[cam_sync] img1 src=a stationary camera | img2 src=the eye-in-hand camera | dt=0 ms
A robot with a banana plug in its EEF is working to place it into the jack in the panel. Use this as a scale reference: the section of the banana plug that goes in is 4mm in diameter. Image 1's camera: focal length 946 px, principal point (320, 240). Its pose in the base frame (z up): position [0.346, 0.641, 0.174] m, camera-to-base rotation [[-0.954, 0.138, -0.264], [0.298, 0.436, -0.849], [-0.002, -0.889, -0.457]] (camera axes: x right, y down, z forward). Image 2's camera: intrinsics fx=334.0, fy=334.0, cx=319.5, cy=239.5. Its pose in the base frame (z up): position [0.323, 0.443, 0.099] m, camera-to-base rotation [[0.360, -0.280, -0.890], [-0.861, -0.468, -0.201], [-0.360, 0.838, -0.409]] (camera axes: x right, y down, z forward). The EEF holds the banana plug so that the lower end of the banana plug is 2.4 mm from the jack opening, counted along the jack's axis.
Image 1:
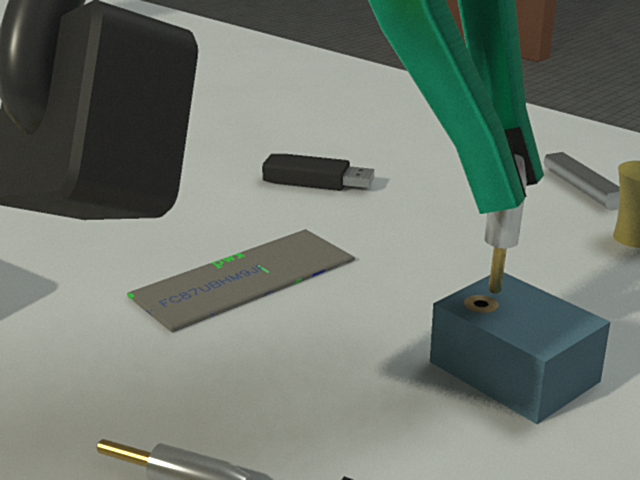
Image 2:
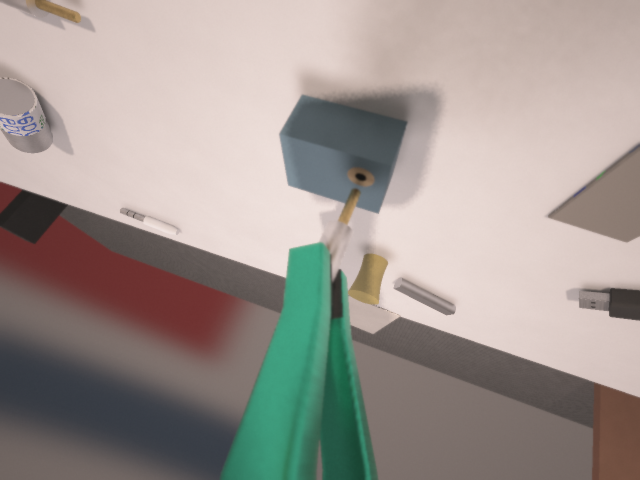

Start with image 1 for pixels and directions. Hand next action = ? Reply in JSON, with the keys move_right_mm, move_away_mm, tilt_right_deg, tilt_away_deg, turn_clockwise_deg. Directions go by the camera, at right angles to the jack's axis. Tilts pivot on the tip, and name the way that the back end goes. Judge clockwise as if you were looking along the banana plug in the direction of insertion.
{"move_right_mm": -3.7, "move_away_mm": -4.3, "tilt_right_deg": -2, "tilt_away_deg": 0, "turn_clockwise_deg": 0}
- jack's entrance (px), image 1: (481, 303)
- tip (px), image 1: (494, 291)
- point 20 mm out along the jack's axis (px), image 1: (486, 246)
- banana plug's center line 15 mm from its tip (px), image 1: (500, 249)
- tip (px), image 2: (356, 190)
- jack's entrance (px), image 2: (360, 177)
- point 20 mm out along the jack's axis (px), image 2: (343, 220)
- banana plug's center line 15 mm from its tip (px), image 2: (343, 221)
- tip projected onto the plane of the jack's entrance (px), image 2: (358, 185)
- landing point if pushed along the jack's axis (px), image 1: (493, 298)
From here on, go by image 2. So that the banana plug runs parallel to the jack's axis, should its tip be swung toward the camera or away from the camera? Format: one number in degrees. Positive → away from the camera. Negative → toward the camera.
1
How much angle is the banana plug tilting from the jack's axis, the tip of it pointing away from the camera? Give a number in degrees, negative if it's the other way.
-1
